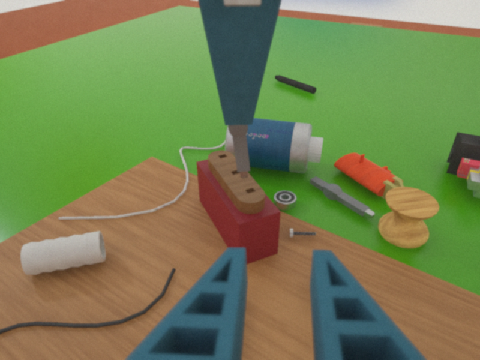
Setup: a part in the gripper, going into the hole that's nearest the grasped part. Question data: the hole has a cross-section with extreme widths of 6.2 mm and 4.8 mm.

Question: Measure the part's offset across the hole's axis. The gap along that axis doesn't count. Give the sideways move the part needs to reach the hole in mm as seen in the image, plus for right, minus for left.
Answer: +4.1 mm

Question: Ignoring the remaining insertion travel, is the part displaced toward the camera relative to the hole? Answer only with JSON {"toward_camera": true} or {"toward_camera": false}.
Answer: {"toward_camera": true}

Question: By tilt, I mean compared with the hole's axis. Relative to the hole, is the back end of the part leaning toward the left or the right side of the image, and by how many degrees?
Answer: Toward the left side, 5 degrees

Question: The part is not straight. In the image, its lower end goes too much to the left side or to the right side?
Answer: right

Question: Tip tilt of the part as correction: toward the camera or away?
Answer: As correction, the tip should be tilted 8° toward the camera.

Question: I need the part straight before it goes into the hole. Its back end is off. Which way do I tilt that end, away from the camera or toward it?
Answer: Away from the camera.

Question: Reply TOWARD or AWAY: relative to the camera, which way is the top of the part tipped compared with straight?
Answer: TOWARD
